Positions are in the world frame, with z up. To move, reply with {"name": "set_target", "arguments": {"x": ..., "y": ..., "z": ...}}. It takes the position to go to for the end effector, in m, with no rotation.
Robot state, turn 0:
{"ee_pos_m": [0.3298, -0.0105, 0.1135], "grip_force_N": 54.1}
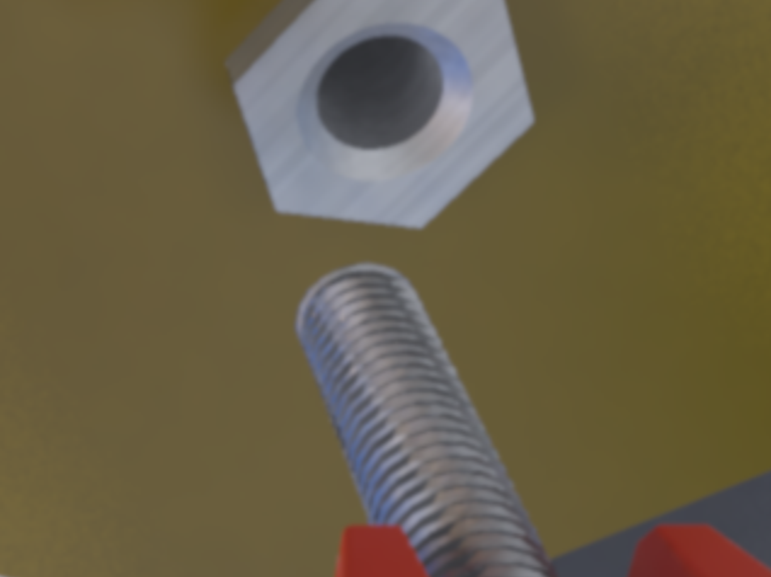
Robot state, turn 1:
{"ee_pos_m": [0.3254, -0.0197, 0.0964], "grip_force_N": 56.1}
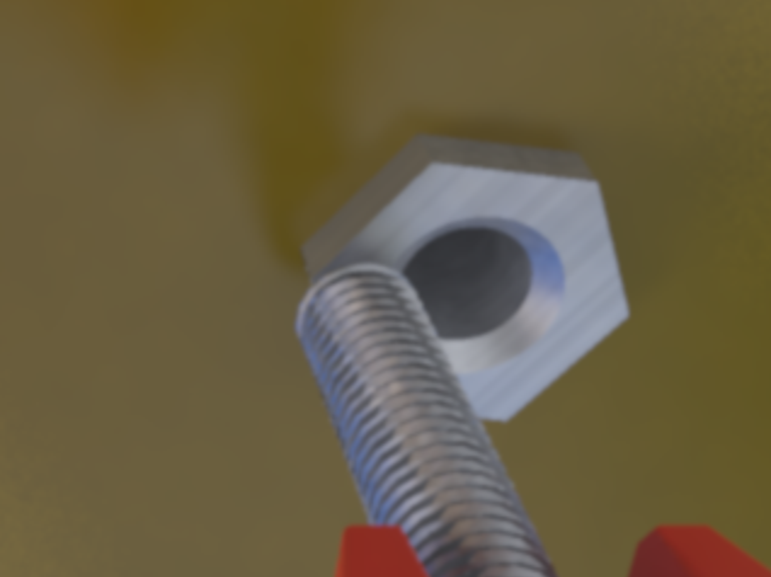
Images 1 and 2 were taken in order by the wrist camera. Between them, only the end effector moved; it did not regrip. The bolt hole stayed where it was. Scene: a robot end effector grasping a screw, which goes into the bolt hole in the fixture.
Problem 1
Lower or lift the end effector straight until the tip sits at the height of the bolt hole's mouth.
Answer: {"name": "set_target", "arguments": {"x": 0.3254, "y": -0.0197, "z": 0.0946}}
